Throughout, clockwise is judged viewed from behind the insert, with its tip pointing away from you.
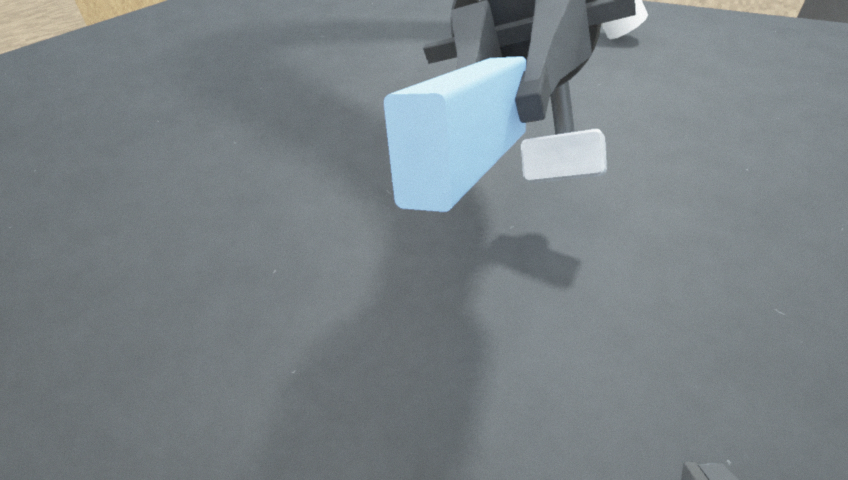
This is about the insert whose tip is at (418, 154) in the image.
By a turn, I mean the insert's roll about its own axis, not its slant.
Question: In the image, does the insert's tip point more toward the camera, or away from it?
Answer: toward

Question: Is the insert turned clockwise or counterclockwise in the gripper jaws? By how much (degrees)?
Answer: counterclockwise, 8.9°

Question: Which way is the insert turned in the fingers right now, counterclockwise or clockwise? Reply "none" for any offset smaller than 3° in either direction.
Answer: counterclockwise
